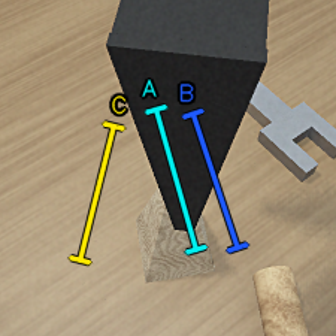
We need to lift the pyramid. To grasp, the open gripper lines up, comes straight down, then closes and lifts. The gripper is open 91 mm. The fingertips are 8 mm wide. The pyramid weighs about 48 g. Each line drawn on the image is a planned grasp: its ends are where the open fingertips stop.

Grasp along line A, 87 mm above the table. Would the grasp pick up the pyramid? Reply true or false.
true
